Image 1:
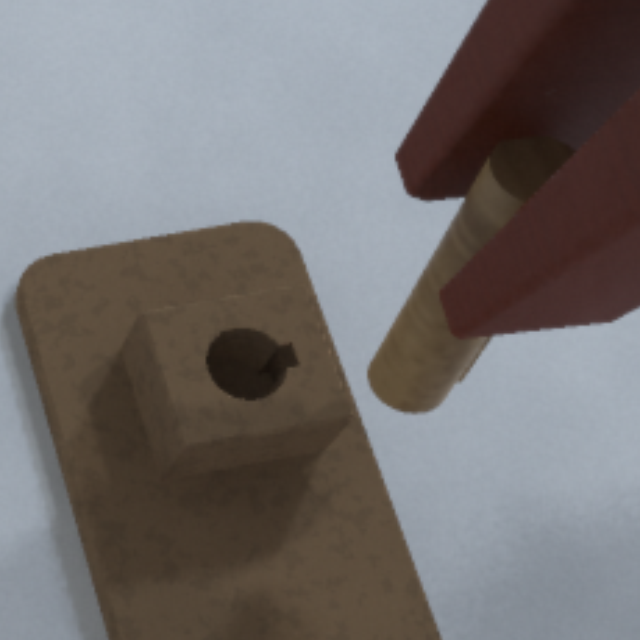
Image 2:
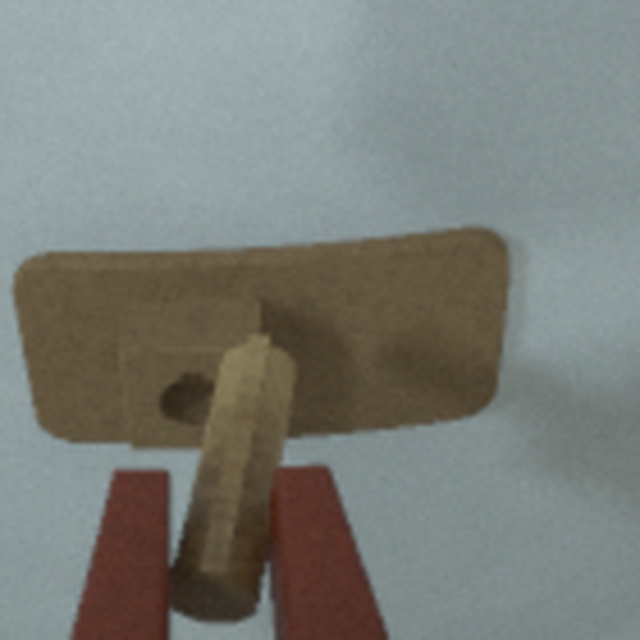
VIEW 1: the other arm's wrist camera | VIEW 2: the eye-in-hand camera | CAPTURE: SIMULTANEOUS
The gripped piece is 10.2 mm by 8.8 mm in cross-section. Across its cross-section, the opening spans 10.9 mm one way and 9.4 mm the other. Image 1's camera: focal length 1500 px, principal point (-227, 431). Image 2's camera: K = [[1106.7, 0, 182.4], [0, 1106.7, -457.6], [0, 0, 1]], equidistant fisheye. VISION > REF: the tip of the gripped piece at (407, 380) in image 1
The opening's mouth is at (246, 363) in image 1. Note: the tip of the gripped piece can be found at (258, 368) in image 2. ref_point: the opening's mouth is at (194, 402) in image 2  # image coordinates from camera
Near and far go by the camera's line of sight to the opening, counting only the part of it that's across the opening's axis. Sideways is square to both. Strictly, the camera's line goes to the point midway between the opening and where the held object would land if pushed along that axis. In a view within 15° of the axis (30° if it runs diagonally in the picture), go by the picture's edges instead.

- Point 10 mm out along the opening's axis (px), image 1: (272, 326)
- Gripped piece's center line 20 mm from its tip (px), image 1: (473, 274)
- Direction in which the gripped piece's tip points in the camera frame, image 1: [0.03, 0.50, 0.86]
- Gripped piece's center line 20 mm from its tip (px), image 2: (235, 487)
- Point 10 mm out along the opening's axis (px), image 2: (193, 455)
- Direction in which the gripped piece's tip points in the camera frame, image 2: [0.17, -0.04, 0.98]
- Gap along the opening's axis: 7.7 mm
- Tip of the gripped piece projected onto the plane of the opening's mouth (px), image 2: (255, 328)
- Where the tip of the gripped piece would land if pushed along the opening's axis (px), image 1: (381, 406)
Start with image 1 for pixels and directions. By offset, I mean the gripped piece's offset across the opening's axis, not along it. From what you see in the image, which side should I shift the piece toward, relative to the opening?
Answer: The left
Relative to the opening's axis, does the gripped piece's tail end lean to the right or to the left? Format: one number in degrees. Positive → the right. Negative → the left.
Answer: -7
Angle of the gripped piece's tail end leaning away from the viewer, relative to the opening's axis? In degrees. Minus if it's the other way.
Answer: +5
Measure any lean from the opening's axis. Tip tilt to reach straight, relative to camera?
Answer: 5° away from the camera.
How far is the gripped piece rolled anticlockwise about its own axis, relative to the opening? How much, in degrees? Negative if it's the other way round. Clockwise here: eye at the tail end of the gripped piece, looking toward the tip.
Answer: -3
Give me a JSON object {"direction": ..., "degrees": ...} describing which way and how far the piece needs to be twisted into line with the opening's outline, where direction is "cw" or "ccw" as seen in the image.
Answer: {"direction": "ccw", "degrees": 3}
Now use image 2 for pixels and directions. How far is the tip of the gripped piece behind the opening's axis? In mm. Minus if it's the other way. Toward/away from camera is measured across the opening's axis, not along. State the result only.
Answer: -14.1
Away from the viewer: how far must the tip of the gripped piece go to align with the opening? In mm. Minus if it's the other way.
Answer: +14.1
